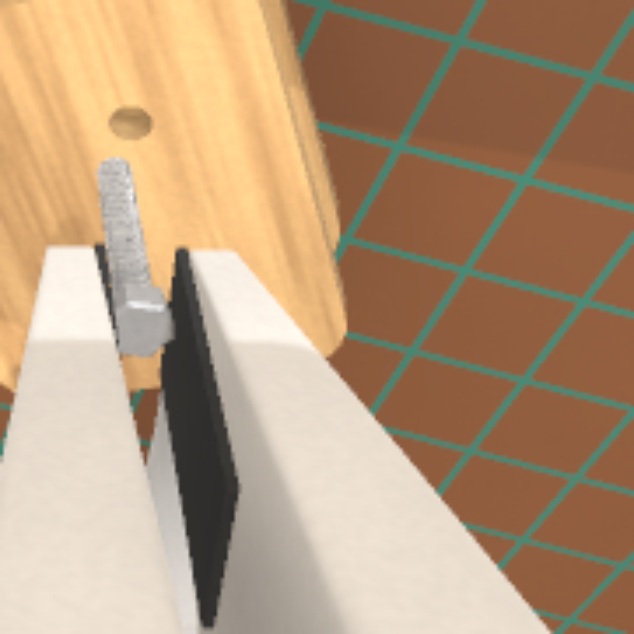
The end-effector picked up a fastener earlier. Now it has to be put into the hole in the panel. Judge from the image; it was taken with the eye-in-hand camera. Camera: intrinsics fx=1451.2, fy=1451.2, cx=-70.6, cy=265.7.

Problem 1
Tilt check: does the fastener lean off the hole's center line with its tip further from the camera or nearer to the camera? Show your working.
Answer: Tip at [114, 171]
20 mm back along its center line: [135, 312]
If it were straight, that would be at [96, 343]
The difference has a component of 30.2 px nearer to the camera
At about 9.68 px/mm, that's 30.2 / 9.68 = 3.1 mm
Its tail end leans asin(3.1 / 20) = 9° that way, so its tip points further from the camera
=> further
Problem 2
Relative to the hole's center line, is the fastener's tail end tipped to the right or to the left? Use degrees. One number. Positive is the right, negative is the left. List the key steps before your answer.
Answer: Tip at [114, 171]
20 mm back along its center line: [135, 312]
If it were straight, that would be at [96, 343]
The difference has a component of 36.0 px to the right
At about 13.87 px/mm, that's 36.0 / 13.87 = 2.6 mm
Its tail end leans asin(2.6 / 20) = 7° that way, so its tip points to the left
=> +7
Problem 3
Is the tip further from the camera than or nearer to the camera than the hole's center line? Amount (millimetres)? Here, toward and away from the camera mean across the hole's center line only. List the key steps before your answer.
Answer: Tip at [114, 171], hole at [130, 123]
Gap along the axis ≈ 10.2 mm
Pushed straight in, it lands at [121, 99]
Its miss has a component of 23.8 px nearer to the camera
Scale that way ≈ 9.06 px/mm
Offset = 23.8 / 9.06 = 2.6 mm
=> nearer, 2.6 mm
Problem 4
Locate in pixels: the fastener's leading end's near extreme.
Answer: [115, 155]
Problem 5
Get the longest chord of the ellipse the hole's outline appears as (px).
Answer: 44 px
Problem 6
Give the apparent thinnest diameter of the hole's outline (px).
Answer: 35 px
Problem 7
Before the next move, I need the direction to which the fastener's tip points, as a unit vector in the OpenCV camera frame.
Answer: [0.03, -0.56, 0.83]
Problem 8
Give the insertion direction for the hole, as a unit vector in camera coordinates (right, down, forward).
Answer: [0.16, -0.68, 0.72]
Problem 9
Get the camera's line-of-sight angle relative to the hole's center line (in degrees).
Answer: 37°
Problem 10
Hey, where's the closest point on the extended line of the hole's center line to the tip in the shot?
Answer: [124, 196]
